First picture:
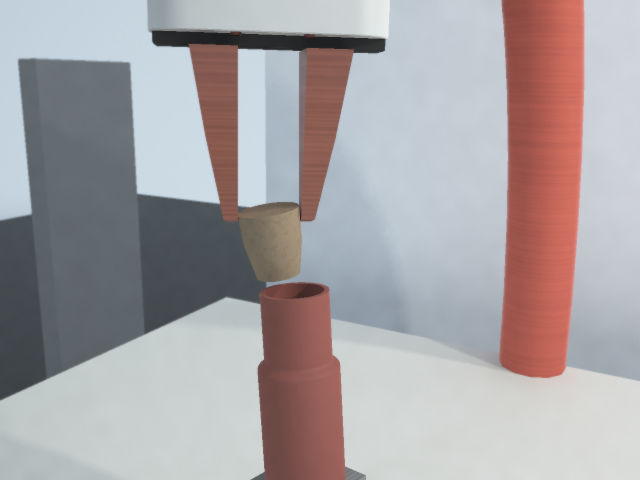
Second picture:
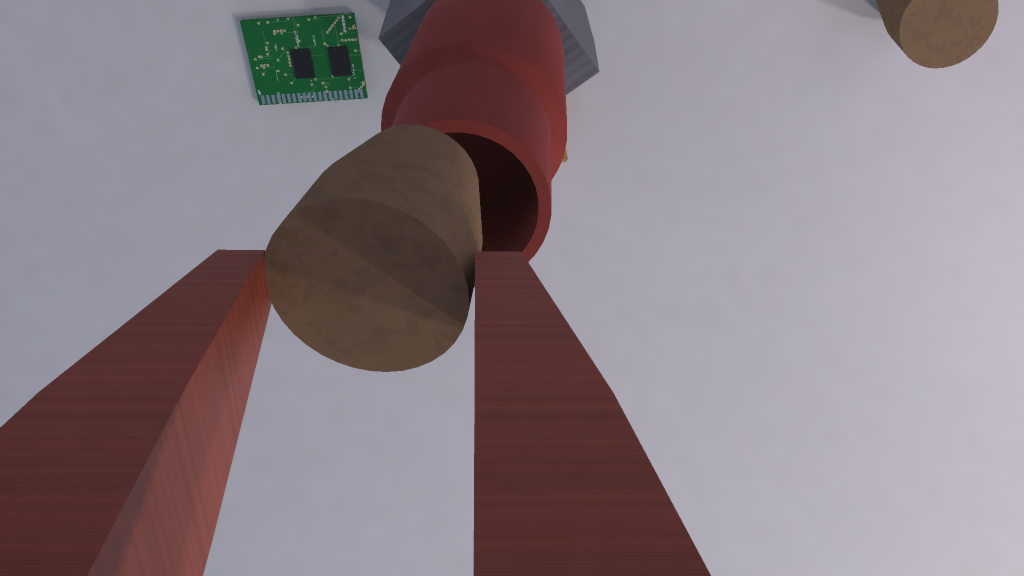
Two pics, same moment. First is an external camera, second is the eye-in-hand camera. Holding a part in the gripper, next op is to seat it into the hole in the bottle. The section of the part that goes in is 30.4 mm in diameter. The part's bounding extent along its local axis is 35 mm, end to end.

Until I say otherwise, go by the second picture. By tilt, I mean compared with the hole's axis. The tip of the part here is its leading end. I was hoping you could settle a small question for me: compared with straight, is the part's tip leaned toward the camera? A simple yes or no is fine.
Yes
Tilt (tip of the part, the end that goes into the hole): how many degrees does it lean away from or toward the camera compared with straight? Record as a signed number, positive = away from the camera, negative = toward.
-6°
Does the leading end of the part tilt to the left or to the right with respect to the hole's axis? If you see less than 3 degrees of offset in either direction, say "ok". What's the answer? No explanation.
right
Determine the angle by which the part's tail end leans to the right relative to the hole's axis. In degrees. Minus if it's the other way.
-5
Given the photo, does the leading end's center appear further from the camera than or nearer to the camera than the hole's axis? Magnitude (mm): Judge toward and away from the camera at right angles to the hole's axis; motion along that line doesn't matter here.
nearer, 6.6 mm
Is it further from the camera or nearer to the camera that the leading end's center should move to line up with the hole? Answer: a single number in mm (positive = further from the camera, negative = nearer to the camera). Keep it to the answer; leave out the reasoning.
6.6
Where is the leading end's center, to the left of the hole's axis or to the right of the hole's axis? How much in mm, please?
left, 8.9 mm
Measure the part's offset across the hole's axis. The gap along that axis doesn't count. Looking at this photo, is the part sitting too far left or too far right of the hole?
It's sitting too far left.
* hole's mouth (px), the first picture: (294, 290)
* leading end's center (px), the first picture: (278, 274)
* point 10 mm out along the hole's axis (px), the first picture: (293, 272)
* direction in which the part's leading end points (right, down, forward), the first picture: [0.14, 0.95, 0.27]
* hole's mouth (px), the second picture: (459, 208)
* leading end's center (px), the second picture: (417, 181)
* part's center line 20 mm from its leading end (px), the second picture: (390, 238)
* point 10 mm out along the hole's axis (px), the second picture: (454, 230)
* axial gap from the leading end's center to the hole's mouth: 7.4 mm
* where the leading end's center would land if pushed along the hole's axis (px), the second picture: (422, 166)
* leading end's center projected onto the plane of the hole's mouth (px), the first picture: (279, 287)
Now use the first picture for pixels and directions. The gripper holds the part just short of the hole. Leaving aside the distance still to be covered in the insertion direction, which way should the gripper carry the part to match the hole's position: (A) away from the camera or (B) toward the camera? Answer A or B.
B
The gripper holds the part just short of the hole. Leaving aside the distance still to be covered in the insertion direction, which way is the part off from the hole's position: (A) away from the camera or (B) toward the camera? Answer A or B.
A
